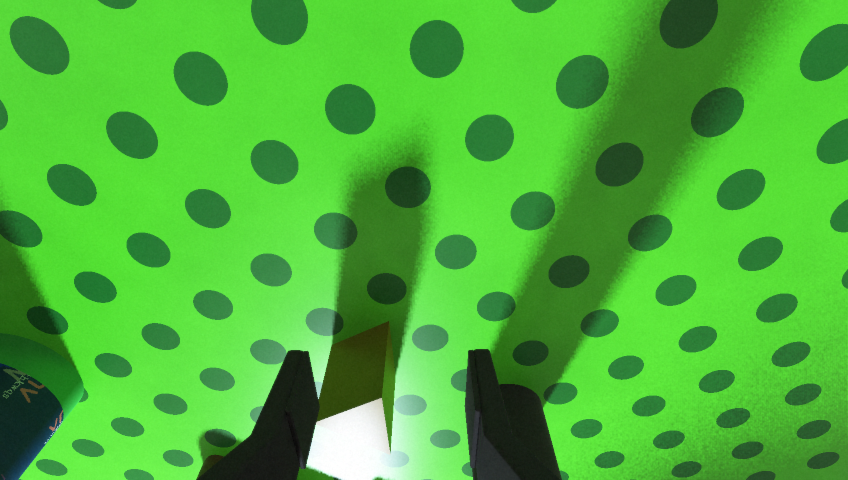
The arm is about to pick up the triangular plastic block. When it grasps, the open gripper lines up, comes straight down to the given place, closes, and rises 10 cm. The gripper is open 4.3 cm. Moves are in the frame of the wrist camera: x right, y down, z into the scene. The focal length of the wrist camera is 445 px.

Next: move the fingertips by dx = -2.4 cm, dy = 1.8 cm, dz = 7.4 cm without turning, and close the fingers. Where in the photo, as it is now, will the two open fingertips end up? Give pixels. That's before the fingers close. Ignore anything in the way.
(302, 368) and (397, 367)

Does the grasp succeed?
Yes

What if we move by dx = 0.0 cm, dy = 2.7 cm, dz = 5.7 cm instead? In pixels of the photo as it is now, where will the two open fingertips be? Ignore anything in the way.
(348, 400) and (453, 399)

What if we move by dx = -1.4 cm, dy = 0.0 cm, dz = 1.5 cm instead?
(284, 364) and (419, 363)
